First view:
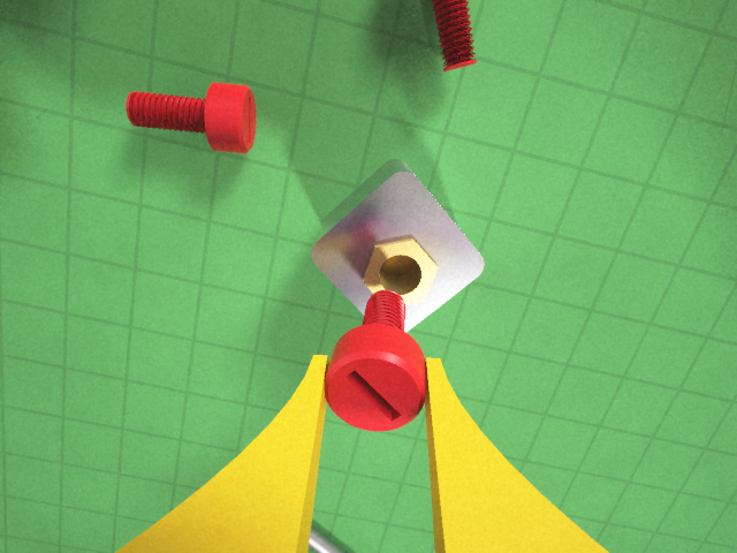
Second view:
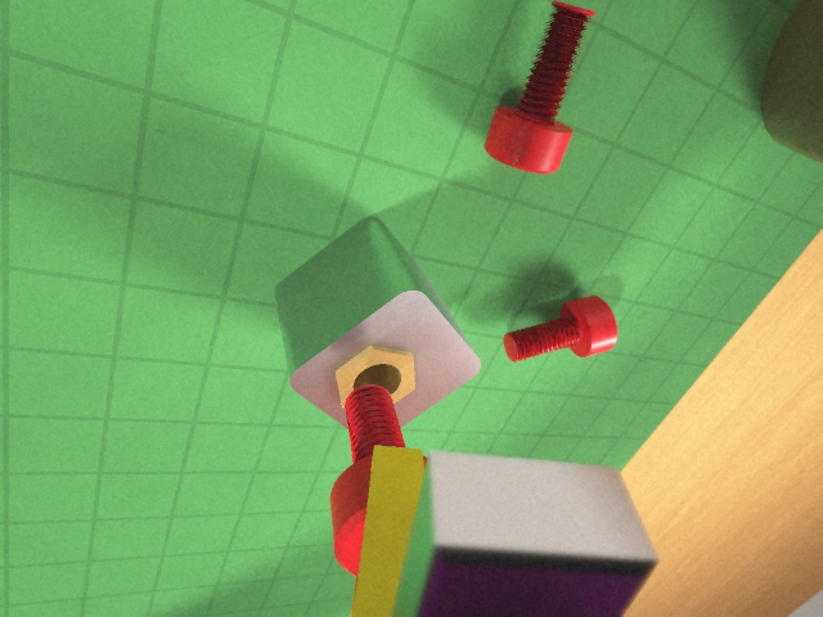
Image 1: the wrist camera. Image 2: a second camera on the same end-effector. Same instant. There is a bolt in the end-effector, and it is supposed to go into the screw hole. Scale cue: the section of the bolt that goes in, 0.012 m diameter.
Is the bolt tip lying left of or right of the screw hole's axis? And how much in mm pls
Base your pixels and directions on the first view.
left, 5.6 mm
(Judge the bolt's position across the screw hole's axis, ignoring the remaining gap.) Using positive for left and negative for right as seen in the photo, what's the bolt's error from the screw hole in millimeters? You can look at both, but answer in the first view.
+5.6 mm
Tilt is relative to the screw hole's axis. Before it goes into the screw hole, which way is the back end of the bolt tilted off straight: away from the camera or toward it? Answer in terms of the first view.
The back end is tilted 5.5° away from the camera.
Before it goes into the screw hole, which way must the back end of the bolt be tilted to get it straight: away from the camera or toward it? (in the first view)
The back end must be tilted 5.5° toward the camera.
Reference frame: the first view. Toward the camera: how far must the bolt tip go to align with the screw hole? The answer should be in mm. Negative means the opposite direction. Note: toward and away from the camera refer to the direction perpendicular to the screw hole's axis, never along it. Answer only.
+5.0
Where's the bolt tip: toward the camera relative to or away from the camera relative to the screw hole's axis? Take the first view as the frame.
away
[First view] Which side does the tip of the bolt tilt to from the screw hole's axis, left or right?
right
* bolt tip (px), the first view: [386, 306]
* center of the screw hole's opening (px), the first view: [400, 275]
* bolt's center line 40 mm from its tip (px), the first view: [373, 395]
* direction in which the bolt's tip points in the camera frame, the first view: [0.10, -0.44, 0.89]
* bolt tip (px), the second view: [368, 402]
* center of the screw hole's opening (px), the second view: [377, 382]
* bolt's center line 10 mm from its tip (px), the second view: [374, 430]
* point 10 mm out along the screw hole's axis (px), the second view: [387, 409]
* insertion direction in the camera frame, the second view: [-0.30, -0.57, 0.77]
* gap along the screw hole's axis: 11.4 mm
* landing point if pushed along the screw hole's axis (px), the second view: [358, 371]
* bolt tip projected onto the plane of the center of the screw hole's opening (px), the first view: [384, 292]
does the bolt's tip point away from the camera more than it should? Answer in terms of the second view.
yes
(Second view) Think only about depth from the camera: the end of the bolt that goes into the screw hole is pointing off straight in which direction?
Away from the camera
